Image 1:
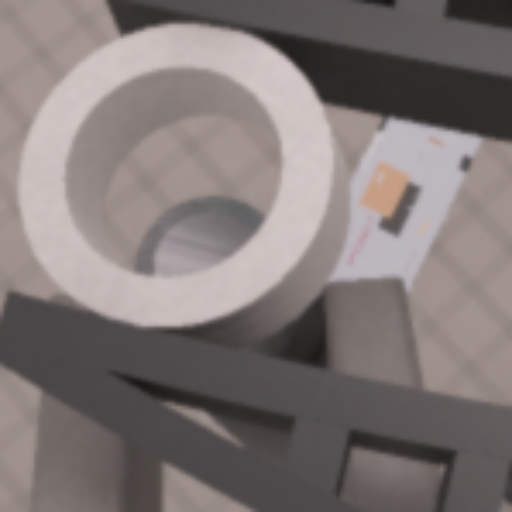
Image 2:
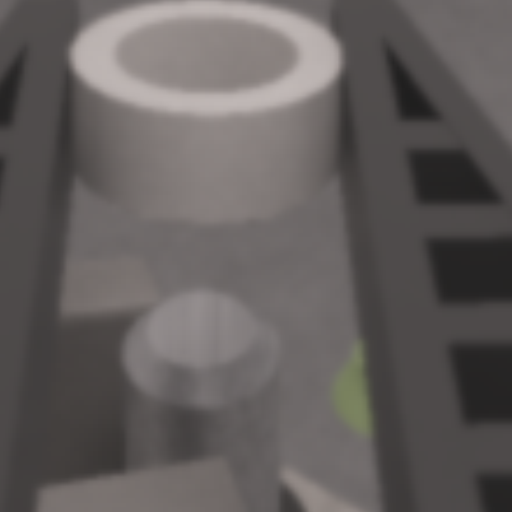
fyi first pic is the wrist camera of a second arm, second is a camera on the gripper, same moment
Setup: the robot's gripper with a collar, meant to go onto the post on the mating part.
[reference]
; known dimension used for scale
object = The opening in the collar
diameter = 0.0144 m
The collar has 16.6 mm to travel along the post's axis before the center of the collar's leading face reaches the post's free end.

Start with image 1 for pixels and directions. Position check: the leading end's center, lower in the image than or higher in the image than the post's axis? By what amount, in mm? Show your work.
Leading end at x=203, y=210, post at x=208, y=264
Gap along the axis ≈ 16.6 mm
Pushed straight on, it lands at x=229, y=264
Its miss has a component of 0.4 px up in the image
Scale that way ≈ 11.92 px/mm
Offset = 0.4 / 11.92 = 0.0 mm
=> 0.0 mm

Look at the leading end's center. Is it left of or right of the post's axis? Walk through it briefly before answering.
Leading end at x=203, y=210, post at x=208, y=264
Gap along the axis ≈ 16.6 mm
Pushed straight on, it lands at x=229, y=264
Its miss has a component of 21.3 px right
Scale that way ≈ 12.33 px/mm
Offset = 21.3 / 12.33 = 1.7 mm
=> Right

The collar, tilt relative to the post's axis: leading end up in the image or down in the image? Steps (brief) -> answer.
Leading end at x=203, y=210
10 mm back along its center line: x=164, y=160
If it were straight, that would be at x=182, y=168
The difference has a component of 8.0 px up in the image
At about 15.26 px/mm, that's 8.0 / 15.26 = 0.5 mm
Its rear end leans asin(0.5 / 10) = 3° that way, so its leading end points down in the image
=> Down

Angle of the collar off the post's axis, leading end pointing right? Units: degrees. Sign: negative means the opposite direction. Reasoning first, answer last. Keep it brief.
Leading end at x=203, y=210
10 mm back along its center line: x=164, y=160
If it were straight, that would be at x=182, y=168
The difference has a component of 18.2 px left
At about 15.89 px/mm, that's 18.2 / 15.89 = 1.1 mm
Its rear end leans asin(1.1 / 10) = 6° that way, so its leading end points right
=> 6
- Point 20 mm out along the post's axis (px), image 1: x=171, y=197
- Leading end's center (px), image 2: x=205, y=156
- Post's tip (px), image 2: x=201, y=327
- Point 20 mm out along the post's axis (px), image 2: x=199, y=105
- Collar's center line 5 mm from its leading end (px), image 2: x=206, y=94
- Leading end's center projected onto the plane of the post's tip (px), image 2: x=206, y=342
